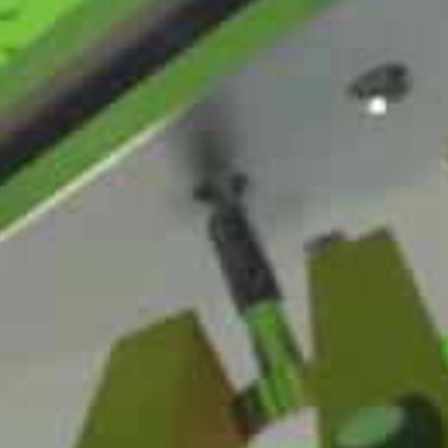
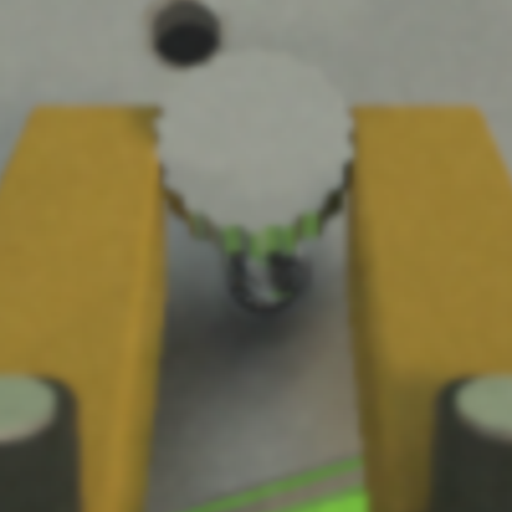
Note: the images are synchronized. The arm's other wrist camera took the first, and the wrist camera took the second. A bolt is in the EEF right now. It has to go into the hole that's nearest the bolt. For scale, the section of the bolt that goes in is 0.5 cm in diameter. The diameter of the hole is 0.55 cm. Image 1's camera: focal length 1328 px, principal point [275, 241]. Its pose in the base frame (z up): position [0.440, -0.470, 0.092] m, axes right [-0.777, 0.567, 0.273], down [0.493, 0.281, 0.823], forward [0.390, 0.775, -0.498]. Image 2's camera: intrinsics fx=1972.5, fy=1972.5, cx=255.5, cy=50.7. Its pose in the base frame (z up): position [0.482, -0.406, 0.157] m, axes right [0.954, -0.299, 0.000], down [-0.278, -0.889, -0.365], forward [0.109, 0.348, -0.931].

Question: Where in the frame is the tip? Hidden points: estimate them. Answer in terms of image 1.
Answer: [227, 213]
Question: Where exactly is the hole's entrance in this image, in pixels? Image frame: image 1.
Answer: [222, 194]
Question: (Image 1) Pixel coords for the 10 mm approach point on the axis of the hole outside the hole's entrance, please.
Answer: [247, 276]
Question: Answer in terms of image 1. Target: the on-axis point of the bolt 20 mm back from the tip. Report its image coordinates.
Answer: [293, 392]
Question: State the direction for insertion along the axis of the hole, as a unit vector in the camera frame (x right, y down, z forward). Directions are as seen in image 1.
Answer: [-0.27, -0.82, 0.50]
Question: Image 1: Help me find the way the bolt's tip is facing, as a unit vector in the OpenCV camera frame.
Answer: [-0.32, -0.84, 0.43]
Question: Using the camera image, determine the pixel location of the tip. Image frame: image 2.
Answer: [265, 272]
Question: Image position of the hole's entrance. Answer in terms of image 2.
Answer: [265, 274]
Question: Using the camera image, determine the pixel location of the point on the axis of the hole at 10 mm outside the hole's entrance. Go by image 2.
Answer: [265, 235]
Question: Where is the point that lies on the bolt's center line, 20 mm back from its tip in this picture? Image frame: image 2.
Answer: [256, 163]
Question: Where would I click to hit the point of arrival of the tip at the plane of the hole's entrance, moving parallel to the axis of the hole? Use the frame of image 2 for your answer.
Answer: [265, 282]
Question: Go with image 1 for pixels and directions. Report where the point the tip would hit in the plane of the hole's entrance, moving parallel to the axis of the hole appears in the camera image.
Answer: [219, 191]
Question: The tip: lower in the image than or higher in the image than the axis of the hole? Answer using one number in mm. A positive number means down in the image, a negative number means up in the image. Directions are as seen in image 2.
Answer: +0.6
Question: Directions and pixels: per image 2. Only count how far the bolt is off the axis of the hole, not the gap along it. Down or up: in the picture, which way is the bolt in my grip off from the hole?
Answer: down
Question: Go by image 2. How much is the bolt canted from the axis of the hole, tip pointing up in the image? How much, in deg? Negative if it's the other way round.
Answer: -5
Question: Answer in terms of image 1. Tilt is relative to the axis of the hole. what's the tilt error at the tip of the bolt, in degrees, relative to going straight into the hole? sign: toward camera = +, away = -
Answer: +4°
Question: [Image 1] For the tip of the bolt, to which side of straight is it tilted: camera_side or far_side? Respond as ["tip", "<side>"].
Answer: ["tip", "camera_side"]
